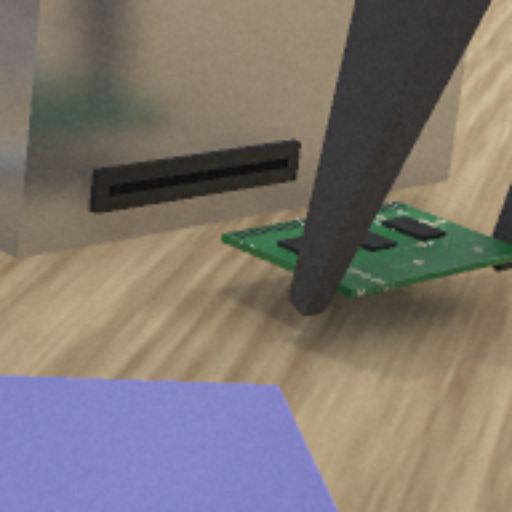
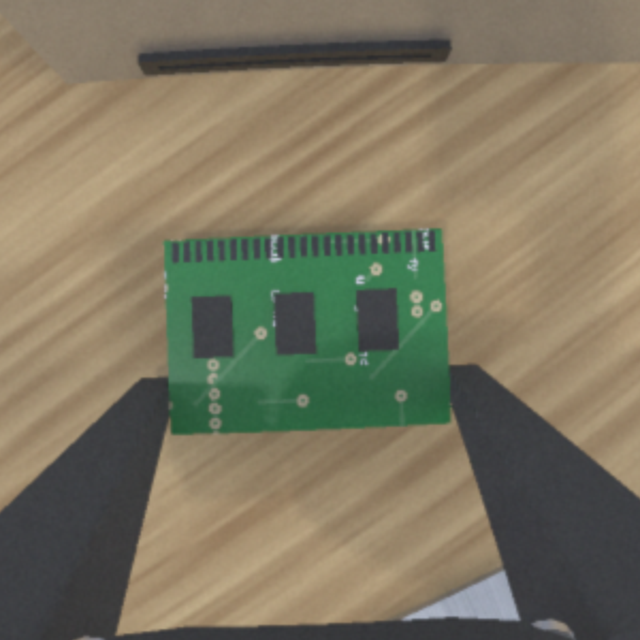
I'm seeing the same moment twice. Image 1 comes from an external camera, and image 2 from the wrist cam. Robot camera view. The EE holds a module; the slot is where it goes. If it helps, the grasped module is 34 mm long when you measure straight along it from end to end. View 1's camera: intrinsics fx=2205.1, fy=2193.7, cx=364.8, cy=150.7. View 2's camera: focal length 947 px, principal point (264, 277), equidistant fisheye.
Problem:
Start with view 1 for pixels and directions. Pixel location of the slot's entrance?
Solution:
(202, 176)
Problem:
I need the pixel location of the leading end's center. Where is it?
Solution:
(312, 220)
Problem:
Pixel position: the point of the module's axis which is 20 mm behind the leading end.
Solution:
(388, 251)
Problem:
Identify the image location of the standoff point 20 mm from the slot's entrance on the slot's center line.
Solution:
(271, 204)
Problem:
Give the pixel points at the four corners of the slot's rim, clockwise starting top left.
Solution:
(109, 185), (288, 157), (287, 167), (108, 196)
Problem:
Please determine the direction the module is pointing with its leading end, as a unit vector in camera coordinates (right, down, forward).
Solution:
[-0.72, -0.27, 0.64]
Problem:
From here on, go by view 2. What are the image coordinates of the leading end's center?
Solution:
(302, 234)
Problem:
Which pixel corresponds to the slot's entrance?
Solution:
(294, 60)
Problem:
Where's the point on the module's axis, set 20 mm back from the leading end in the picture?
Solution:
(307, 351)
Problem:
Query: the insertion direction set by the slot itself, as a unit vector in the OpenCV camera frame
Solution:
[-0.04, -1.00, 0.07]
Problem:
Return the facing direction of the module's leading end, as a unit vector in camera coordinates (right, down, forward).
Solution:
[-0.04, -1.00, 0.07]
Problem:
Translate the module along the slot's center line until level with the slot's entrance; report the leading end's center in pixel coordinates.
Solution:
(294, 60)
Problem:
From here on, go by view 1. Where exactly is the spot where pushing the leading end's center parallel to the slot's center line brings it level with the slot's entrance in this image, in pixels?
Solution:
(202, 175)
